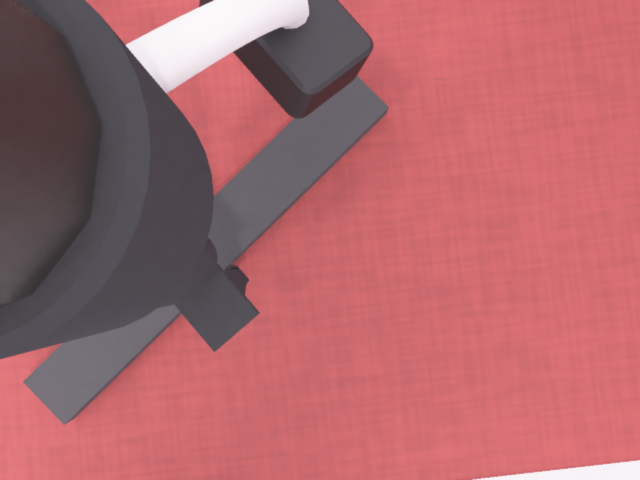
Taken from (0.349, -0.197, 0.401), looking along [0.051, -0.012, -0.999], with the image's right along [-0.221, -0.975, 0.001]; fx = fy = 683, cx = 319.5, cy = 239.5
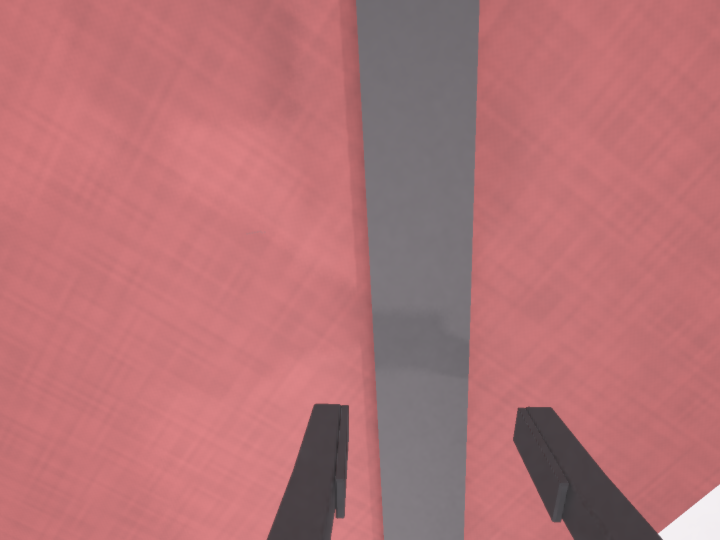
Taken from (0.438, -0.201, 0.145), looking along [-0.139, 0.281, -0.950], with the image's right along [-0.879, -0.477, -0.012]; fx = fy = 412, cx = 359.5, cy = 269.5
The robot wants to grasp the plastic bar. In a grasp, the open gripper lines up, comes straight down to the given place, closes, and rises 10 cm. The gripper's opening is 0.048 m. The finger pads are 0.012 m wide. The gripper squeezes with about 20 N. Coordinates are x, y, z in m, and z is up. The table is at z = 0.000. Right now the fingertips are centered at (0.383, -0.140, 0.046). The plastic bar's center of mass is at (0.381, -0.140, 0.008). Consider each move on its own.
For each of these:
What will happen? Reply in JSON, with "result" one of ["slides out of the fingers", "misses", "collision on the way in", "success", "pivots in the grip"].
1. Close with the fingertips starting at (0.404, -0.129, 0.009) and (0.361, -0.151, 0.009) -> {"result": "success"}
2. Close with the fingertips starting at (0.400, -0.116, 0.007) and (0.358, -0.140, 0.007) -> {"result": "success"}
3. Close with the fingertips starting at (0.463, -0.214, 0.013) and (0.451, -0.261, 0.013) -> {"result": "slides out of the fingers"}
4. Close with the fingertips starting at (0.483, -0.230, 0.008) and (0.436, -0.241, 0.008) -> {"result": "collision on the way in"}
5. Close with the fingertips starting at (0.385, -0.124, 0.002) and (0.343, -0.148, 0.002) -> {"result": "collision on the way in"}
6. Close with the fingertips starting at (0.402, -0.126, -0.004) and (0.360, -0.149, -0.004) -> {"result": "collision on the way in"}
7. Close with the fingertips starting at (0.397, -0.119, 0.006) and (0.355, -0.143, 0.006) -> {"result": "success"}
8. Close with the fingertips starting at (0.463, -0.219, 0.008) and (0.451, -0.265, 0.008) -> {"result": "slides out of the fingers"}
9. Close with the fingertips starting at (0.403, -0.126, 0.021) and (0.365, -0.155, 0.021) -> {"result": "misses"}
